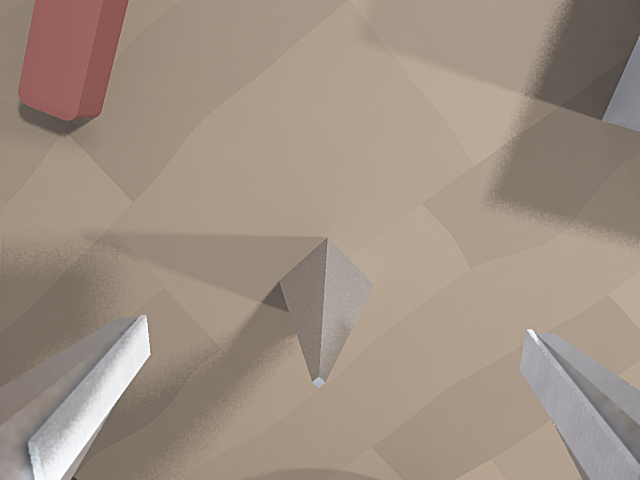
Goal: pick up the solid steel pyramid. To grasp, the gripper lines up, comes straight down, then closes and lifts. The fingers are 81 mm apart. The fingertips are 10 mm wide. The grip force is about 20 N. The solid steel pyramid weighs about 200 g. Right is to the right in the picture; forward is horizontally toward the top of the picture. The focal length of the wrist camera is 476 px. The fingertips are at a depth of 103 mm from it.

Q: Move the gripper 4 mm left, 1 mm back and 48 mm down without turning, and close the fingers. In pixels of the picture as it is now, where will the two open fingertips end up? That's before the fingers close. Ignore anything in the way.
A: (196, 263) and (453, 272)

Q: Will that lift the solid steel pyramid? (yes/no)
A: no
